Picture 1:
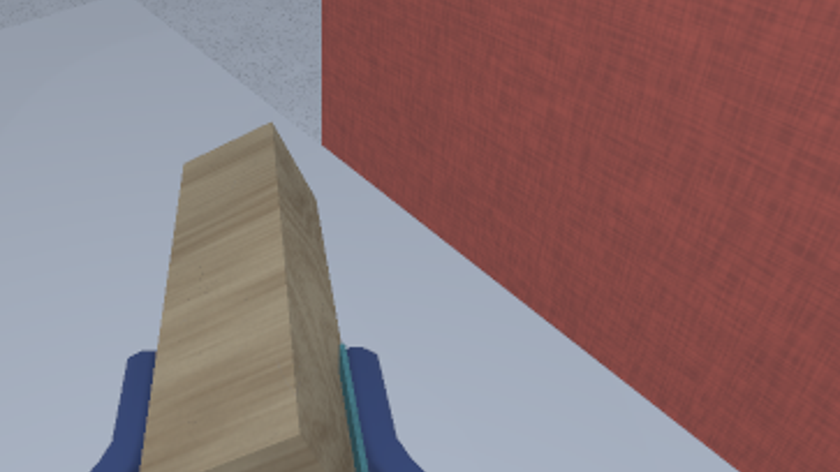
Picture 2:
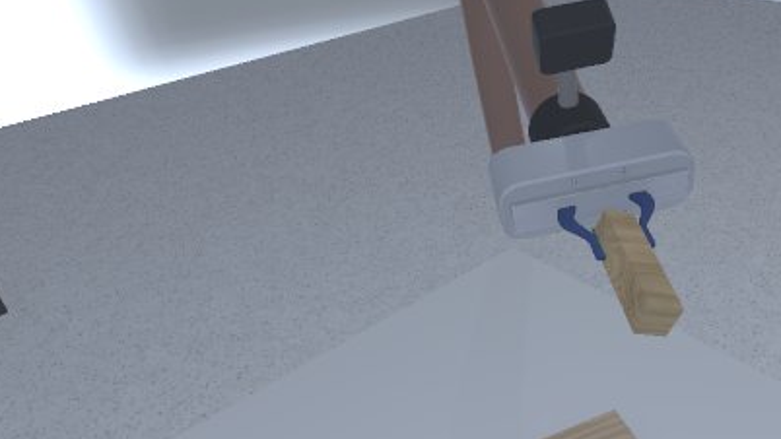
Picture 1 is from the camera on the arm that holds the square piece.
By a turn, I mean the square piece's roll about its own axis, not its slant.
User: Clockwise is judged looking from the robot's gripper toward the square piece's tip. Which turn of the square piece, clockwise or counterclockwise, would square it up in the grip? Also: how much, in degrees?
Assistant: 27° clockwise
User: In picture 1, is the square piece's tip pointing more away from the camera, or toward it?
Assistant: Away
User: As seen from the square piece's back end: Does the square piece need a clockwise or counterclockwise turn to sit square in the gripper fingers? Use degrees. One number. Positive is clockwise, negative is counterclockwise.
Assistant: 27
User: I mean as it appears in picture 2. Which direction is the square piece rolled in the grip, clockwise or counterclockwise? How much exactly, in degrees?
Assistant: 27° clockwise
